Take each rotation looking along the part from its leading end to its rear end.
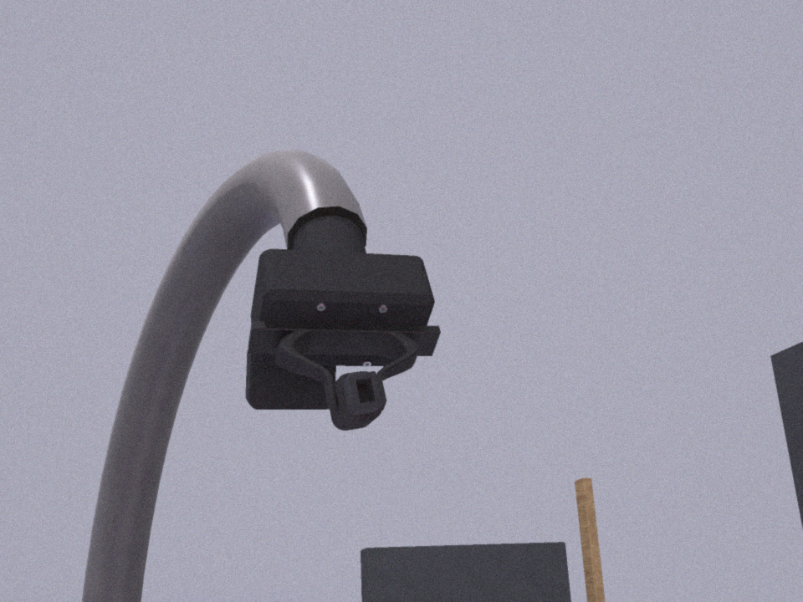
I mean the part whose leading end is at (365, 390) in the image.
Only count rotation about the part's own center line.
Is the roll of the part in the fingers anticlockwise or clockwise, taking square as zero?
anticlockwise
